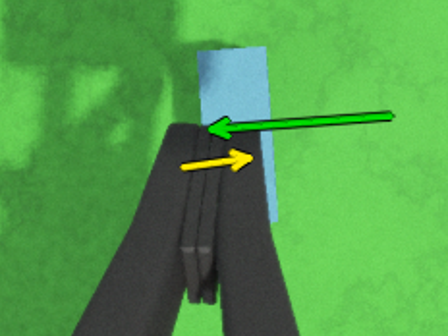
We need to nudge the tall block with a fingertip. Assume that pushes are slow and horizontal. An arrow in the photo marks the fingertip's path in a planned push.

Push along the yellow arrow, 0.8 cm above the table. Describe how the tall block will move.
It slides, and turns counterclockwise by about 30° (seen from above).

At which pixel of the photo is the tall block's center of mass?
[244, 123]

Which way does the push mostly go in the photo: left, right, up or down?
right

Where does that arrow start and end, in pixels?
From [183, 167] to [248, 158]
